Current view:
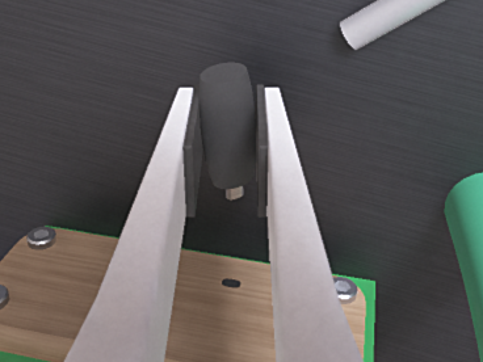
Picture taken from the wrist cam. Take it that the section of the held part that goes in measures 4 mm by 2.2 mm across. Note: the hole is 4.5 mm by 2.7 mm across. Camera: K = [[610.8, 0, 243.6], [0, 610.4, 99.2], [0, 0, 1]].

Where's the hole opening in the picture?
(231, 283)

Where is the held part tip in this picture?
(234, 195)

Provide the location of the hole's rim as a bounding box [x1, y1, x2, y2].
[221, 278, 240, 288]

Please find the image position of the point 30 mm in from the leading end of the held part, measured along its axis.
(224, 81)

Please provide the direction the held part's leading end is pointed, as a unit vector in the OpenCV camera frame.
[0.06, 0.82, 0.57]

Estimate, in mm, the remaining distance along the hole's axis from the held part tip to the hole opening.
21 mm

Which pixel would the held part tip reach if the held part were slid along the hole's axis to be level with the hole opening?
(232, 269)

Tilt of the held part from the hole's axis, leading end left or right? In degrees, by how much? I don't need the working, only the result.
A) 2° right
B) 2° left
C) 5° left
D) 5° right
D

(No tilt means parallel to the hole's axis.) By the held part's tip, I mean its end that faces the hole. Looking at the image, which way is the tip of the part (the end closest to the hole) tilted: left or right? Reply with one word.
right

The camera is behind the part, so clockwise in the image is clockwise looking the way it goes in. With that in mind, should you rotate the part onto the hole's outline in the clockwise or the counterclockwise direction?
Rotate it in the clockwise direction.

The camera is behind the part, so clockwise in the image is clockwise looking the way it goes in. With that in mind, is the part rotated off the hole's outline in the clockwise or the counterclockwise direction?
It's rotated off in the counterclockwise direction.

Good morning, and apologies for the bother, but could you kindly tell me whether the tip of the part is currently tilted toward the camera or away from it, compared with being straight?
Away

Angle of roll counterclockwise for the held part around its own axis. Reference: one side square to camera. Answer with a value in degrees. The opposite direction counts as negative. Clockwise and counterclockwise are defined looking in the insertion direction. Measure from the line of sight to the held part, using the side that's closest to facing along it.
19

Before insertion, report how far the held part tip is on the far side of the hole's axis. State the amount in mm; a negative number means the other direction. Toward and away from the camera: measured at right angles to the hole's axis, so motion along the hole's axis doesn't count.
5

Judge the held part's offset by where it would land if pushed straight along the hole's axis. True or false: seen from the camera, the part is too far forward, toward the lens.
False

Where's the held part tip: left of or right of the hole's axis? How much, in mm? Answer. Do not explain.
0 mm

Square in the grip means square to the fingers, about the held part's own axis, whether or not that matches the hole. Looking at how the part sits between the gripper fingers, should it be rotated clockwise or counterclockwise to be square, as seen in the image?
Clockwise

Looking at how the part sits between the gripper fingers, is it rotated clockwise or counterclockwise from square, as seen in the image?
Counterclockwise
